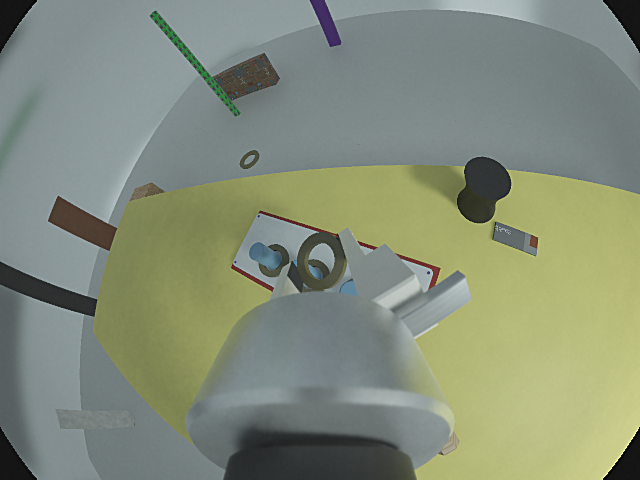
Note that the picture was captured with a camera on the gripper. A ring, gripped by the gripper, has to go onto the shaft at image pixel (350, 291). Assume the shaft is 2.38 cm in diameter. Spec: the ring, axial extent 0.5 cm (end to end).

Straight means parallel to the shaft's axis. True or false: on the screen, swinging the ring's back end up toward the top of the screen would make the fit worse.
False
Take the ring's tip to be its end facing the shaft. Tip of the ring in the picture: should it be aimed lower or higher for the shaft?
lower
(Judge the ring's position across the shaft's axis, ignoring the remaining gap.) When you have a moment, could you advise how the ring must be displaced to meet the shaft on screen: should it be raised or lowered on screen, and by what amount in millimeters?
Lowered, 19.2 mm
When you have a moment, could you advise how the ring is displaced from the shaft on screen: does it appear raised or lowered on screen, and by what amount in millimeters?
Raised, 19.2 mm
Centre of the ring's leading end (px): (322, 261)
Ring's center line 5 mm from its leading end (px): (318, 260)
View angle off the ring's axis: 35°
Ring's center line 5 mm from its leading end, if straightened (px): (320, 259)
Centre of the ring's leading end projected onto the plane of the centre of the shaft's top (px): (337, 274)
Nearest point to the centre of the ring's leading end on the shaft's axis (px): (337, 282)
